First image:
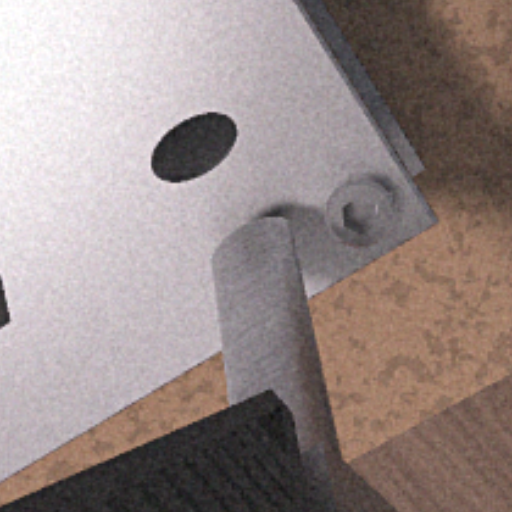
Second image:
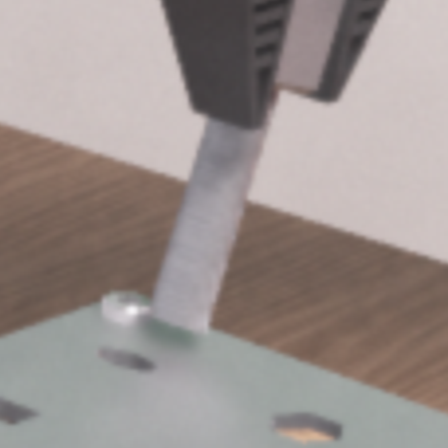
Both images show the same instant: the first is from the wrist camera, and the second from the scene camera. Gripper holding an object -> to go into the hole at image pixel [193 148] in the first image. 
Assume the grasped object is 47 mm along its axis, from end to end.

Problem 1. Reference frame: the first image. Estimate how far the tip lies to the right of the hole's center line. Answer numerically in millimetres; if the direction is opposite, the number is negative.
7

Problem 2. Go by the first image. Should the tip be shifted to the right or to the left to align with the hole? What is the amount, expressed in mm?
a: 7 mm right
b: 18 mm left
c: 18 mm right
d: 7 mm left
d

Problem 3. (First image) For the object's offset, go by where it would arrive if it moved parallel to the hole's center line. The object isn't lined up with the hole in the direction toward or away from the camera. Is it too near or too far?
Too far

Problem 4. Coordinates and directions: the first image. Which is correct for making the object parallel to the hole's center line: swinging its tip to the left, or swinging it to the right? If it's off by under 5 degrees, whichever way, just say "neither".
Right

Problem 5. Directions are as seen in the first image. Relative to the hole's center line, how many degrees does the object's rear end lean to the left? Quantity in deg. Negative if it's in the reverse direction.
-12.3

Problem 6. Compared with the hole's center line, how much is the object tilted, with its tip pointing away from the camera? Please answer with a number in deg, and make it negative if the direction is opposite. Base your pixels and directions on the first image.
-12.1

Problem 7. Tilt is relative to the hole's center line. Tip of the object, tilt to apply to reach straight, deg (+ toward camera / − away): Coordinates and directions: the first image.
-12.1°
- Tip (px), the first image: (251, 246)
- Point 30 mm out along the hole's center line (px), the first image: (147, 279)
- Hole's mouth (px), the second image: (125, 359)
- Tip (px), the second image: (176, 323)
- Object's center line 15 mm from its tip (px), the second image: (211, 211)
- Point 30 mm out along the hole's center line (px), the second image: (152, 135)
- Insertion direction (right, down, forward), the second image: [-0.09, 0.92, 0.37]
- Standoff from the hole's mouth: 3 mm
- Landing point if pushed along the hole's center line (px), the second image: (174, 343)
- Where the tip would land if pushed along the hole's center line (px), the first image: (252, 235)
